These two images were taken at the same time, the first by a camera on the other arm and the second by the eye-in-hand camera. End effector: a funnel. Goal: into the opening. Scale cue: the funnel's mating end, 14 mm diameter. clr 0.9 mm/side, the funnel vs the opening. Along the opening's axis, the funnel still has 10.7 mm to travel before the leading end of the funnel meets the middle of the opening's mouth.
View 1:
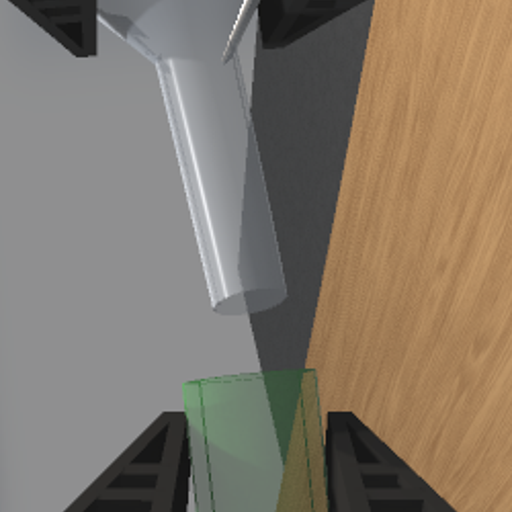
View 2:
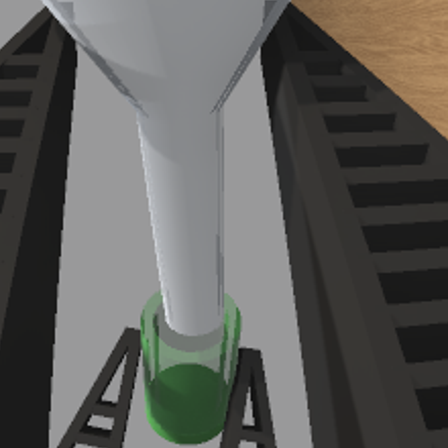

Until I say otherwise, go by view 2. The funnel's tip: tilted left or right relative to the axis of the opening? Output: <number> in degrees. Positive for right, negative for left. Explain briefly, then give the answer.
Tip at (194, 315)
50 mm back along its center line: (178, 84)
If it were straight, that would be at (201, 117)
The difference has a component of 25.3 px left
At about 6.57 px/mm, that's 25.3 / 6.57 = 3.9 mm
Its rear end leans asin(3.9 / 50) = 4° that way, so its tip points right
So: 4
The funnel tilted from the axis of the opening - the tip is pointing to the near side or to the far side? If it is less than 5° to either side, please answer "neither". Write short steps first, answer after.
Tip at (194, 315)
50 mm back along its center line: (178, 84)
If it were straight, that would be at (201, 117)
The difference has a component of 36.4 px to the far side
At about 4.1 px/mm, that's 36.4 / 4.1 = 8.9 mm
Its rear end leans asin(8.9 / 50) = 10° that way, so its tip points to the near side
So: near side
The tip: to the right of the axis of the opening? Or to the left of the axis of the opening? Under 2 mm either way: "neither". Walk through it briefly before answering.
Tip at (194, 315), opening at (191, 320)
Gap along the axis ≈ 10.7 mm
Pushed straight in, it lands at (193, 345)
Its miss has a component of 3.5 px right
Scale that way ≈ 4.89 px/mm
Offset = 3.5 / 4.89 = 0.7 mm
So: neither
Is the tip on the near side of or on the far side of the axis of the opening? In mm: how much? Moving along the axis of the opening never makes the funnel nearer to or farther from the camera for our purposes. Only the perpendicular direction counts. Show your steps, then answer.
View 2: tip at (194, 315), opening at (191, 320)
View 1: tip at (250, 302), opening at (249, 376)
Let g be the gap along the axis, d the offset away from view 2's camera, and s the offset to the right in view 2
s ≈ 0.7 mm
In view 2 it looks 1.1 mm out along the axis: 0.57 g + 0.82 d = 1.1
In view 1 it looks 11.0 mm out along the axis: 1.0 g - 0.05 d - 0.01 s = 11.0
Solving: g = 10.7 mm, d = -6.1 mm
So: near side, 6.1 mm
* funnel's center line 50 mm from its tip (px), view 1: (192, 38)
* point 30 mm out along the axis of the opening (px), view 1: (229, 191)
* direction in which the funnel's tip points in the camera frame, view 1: [0.20, 0.97, -0.12]
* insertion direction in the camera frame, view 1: [0.11, 0.99, 0.05]
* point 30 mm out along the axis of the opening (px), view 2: (194, 225)
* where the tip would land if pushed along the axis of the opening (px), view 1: (258, 373)
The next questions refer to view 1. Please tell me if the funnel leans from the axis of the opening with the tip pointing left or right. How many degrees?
right, 6°
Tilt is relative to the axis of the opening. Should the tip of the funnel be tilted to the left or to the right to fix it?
The tip should be tilted to the left.
